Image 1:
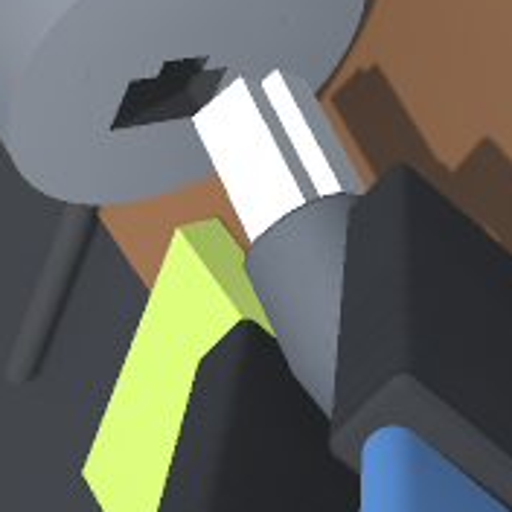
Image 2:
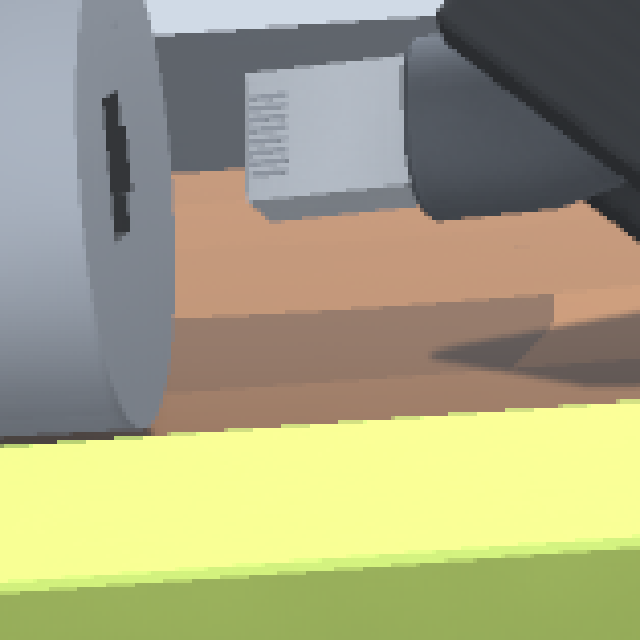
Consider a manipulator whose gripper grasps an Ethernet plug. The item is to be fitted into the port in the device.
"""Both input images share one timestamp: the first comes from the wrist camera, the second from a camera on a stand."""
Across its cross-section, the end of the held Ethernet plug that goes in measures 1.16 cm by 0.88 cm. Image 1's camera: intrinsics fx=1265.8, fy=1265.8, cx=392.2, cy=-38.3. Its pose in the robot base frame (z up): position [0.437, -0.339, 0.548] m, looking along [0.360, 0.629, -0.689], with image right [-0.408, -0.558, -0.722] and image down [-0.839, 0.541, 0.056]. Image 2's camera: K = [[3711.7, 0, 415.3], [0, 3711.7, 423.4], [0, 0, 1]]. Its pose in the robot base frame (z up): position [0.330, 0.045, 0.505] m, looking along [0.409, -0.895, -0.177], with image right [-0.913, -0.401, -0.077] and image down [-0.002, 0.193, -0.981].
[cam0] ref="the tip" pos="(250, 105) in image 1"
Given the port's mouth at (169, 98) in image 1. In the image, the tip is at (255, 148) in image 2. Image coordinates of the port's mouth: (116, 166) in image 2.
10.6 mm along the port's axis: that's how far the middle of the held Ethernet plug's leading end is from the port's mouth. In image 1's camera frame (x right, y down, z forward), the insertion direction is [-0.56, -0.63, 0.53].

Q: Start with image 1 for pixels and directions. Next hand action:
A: Swing the Ethernet plug's rear end 7° right and 3° to the near side, pivoting on its tip. Roll it 24° counterclockwise, as seen from its rear end. Shift the Ethernet plug 6.4 mm left and 6.6 mm to the far side. Then guide it straight in.
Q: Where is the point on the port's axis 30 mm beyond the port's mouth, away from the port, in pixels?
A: (316, 317)
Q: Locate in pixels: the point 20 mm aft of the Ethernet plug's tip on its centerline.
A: (338, 278)
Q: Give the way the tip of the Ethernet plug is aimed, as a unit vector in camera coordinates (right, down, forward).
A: [-0.46, -0.73, 0.51]
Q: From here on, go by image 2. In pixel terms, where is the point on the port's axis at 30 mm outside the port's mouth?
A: (465, 142)
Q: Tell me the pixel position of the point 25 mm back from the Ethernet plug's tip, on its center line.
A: (533, 117)
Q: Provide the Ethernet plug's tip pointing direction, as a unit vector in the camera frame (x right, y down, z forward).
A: [-0.96, 0.09, 0.25]
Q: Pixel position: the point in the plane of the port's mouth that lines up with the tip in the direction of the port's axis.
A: (136, 156)
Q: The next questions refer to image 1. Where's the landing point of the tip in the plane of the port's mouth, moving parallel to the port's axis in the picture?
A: (199, 34)
